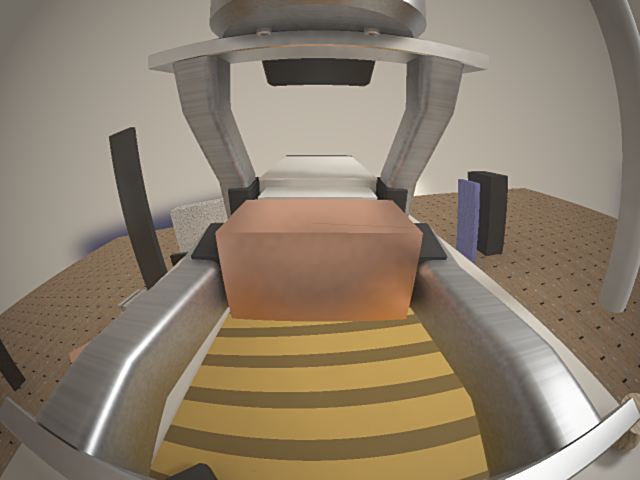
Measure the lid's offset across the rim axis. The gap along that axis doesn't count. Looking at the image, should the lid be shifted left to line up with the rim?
Yes
